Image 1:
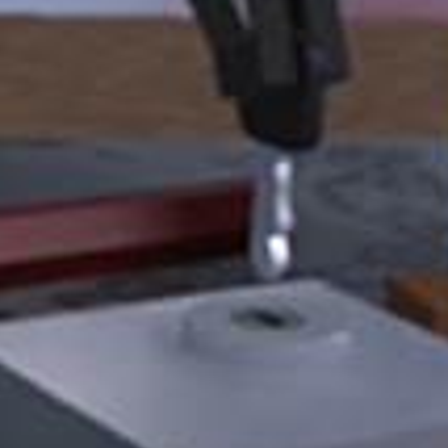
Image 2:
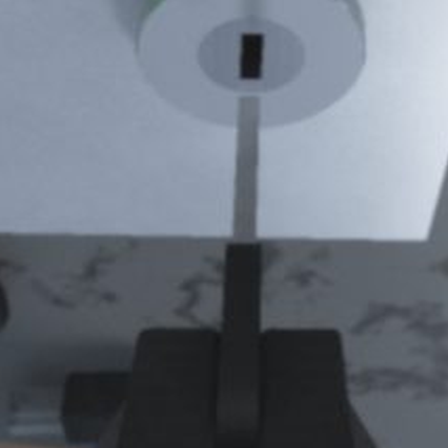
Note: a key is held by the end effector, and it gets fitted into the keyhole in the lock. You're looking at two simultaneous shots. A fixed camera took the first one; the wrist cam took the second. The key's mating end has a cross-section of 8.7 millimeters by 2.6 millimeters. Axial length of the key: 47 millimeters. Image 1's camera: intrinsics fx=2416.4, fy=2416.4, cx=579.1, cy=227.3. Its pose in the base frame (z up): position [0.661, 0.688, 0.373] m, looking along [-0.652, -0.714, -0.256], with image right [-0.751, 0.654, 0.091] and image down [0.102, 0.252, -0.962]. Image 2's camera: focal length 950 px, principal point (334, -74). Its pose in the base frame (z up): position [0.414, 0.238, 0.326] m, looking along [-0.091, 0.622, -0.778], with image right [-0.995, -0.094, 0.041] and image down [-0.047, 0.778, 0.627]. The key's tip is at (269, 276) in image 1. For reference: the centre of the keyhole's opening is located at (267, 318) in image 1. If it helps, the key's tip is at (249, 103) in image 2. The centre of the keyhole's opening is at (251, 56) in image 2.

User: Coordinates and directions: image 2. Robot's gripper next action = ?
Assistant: It's lined up and straight, so guide it straight in.
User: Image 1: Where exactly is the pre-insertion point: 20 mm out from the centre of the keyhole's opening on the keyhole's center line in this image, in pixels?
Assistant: (273, 215)
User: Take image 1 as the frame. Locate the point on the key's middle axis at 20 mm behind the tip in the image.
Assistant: (275, 171)
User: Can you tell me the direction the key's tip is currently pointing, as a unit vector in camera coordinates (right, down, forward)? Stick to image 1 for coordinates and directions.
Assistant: [-0.09, 0.96, 0.26]
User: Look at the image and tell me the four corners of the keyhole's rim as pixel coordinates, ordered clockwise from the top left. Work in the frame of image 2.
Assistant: (241, 32), (264, 33), (261, 79), (239, 79)
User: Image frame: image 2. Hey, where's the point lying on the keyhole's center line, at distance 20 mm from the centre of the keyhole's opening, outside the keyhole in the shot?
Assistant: (247, 179)
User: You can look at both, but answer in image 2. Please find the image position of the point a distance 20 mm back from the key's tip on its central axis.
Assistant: (244, 239)
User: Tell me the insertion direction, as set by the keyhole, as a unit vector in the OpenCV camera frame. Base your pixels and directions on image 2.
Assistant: [-0.04, -0.63, 0.78]
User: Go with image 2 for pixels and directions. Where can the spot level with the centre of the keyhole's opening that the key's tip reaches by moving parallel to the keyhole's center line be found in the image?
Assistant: (250, 56)
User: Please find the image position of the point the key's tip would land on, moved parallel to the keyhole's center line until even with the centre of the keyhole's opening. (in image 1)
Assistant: (266, 318)
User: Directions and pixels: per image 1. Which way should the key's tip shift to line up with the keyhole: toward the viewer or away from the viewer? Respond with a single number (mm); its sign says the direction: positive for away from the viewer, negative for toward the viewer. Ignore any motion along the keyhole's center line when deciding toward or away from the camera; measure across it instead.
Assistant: 0.0
